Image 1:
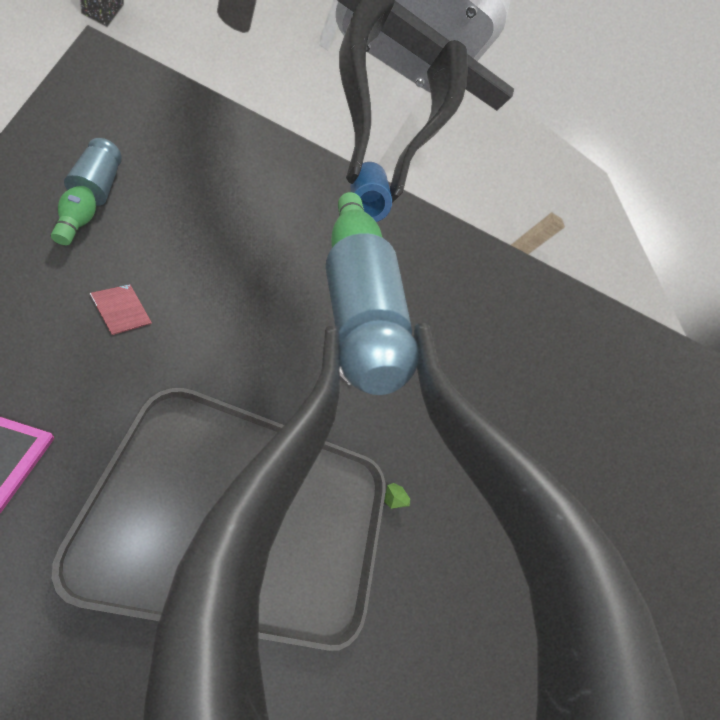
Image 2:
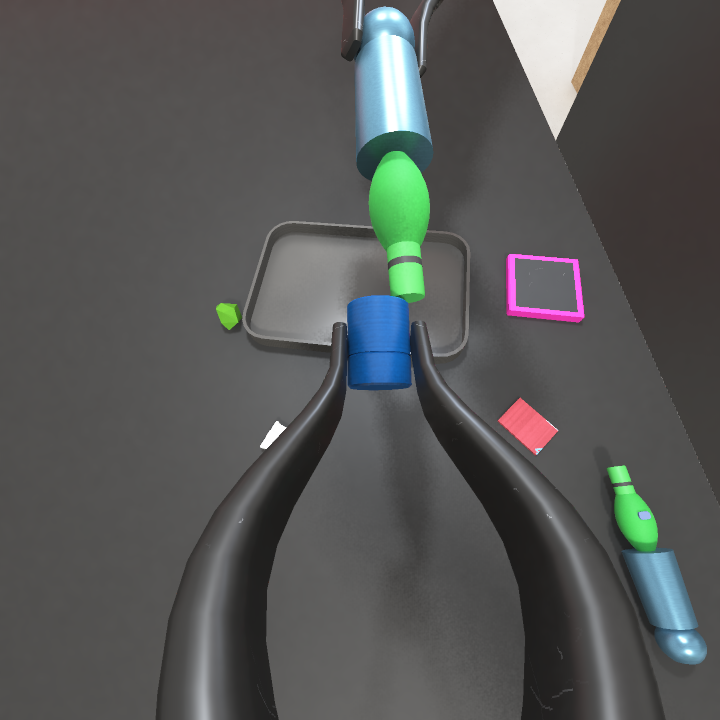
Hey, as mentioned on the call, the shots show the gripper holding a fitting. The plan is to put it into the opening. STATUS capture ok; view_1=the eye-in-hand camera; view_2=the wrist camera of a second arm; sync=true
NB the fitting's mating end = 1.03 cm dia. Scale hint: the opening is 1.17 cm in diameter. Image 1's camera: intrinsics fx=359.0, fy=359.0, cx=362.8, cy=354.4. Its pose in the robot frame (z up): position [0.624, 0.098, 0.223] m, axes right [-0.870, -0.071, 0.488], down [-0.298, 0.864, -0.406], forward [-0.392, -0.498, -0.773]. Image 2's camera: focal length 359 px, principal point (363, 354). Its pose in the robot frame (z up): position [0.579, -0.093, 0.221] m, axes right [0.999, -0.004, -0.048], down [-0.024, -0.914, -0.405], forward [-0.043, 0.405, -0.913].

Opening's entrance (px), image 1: (371, 204)
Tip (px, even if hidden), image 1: (349, 204)
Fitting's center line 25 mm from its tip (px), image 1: (355, 234)
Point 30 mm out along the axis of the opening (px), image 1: (376, 240)
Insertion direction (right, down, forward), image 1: [-0.05, -0.74, 0.67]
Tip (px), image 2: (408, 298)
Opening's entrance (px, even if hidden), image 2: (377, 305)
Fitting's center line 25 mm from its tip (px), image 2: (400, 221)
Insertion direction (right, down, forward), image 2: [0.02, 0.98, -0.18]
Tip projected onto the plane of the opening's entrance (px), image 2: (408, 307)
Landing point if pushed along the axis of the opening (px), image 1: (349, 200)
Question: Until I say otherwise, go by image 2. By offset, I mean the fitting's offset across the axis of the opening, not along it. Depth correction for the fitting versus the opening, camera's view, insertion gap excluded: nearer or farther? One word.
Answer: nearer
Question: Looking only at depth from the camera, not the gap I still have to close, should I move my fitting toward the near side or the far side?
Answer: Toward the near side.
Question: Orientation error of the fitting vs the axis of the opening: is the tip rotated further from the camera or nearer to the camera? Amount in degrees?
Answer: 2° further
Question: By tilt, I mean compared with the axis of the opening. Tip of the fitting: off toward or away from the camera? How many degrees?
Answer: Away, 2°
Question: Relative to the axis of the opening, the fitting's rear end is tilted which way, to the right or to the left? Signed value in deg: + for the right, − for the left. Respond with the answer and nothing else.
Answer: -3
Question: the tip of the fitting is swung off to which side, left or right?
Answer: right
